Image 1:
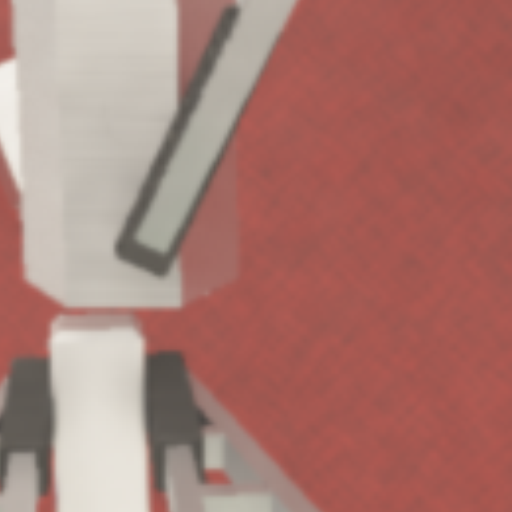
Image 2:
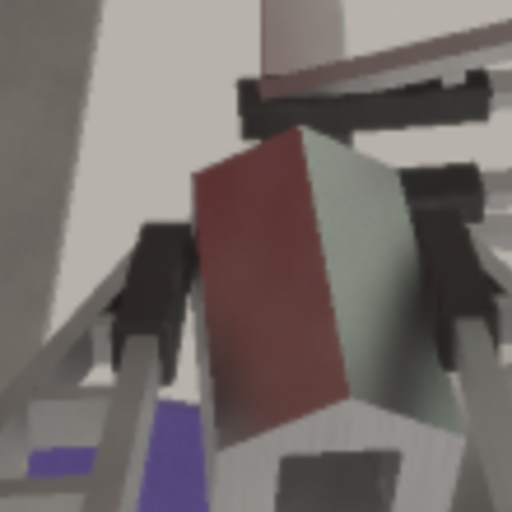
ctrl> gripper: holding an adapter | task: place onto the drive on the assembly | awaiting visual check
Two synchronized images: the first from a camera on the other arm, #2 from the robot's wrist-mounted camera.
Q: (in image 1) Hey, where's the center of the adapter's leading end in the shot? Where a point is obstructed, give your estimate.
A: (130, 280)

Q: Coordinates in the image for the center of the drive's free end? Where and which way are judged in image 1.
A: (96, 321)

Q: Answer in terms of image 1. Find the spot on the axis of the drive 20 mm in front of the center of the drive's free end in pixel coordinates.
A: (91, 179)

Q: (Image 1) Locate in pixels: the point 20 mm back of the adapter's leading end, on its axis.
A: (127, 140)

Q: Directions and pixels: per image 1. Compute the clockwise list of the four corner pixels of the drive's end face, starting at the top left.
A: (58, 314), (132, 312), (135, 329), (57, 332)

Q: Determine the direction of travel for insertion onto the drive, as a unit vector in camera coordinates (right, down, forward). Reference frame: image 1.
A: [0.03, 0.99, 0.15]

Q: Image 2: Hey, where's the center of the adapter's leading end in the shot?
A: (290, 212)

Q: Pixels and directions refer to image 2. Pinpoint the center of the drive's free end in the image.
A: (312, 212)

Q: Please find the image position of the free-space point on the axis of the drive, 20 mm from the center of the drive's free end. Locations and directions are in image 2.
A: (317, 326)

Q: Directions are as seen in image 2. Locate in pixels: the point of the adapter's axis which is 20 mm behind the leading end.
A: (310, 329)

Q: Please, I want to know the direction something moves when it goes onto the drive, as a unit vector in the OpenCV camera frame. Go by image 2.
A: [-0.05, -0.63, 0.78]

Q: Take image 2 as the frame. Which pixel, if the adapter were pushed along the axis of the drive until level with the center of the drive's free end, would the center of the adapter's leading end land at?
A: (289, 185)

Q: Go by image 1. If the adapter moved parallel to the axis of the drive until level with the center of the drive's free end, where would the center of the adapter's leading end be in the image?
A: (131, 315)

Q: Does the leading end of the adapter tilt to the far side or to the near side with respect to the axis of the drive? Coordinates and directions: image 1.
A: far side

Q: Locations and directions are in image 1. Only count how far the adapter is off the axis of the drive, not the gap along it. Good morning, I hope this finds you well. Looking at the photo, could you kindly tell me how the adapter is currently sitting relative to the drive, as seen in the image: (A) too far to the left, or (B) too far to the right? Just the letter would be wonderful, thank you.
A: B

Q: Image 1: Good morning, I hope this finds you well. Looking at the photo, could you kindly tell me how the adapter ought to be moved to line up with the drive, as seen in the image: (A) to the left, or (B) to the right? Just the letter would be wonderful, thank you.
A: A

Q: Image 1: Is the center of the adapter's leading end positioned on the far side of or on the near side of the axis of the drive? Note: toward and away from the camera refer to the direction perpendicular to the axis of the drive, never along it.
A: far side

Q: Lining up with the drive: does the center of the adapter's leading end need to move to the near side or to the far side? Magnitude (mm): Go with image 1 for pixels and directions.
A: near side, 3 mm

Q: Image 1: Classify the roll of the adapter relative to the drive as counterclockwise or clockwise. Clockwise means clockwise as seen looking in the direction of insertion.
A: clockwise

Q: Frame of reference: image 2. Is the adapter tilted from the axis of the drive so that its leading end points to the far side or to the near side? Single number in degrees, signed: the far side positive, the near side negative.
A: 0.2
